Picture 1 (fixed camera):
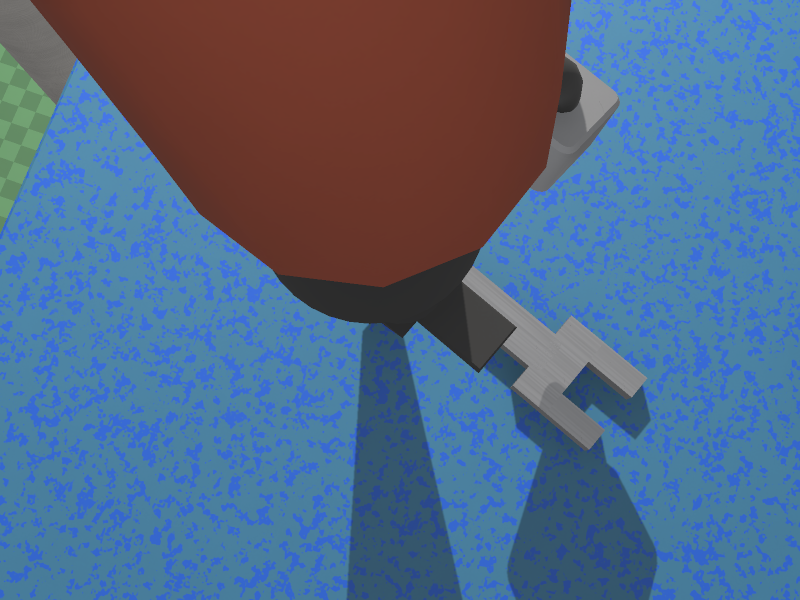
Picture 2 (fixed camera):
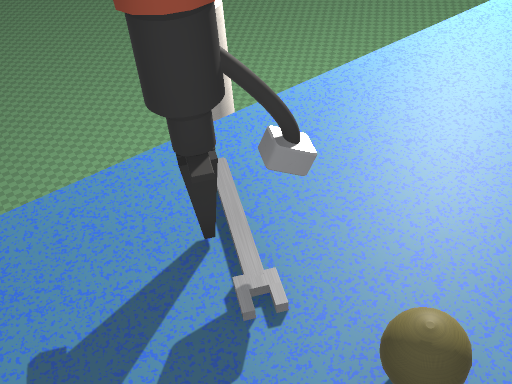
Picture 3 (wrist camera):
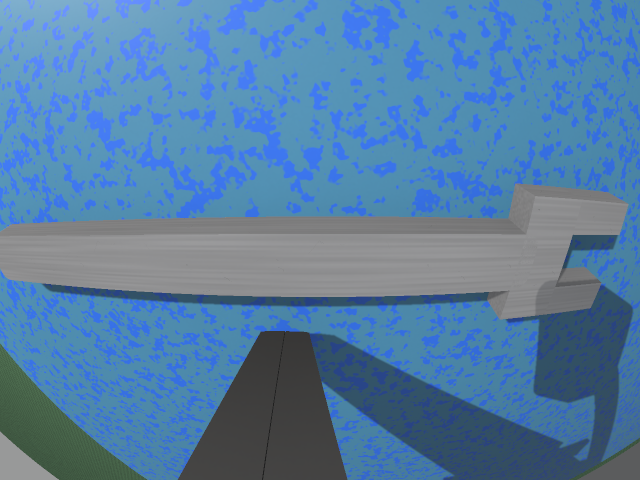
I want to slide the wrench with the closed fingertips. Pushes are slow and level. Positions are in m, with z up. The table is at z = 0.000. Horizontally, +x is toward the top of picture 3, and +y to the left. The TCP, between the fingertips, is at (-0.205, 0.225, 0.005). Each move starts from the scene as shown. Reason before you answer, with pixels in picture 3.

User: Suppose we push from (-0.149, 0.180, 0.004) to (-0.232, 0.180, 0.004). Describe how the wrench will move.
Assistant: Center of mass: (313, 256)
Path: (478, 143) to (422, 392)
Looking along the push, its line passes 0.037 m left of the center of mass.
Pushing on the left turns it clockwise.
Answer: It slides, and turns clockwise by about 35° (seen from above).

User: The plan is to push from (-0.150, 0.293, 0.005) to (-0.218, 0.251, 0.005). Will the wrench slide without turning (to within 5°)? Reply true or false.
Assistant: Center of mass: (313, 256)
Path: (37, 164) to (209, 367)
Looking along the push, its line passes 0.050 m right of the center of mass.
Pushing on the right turns it counterclockwise.
Answer: false
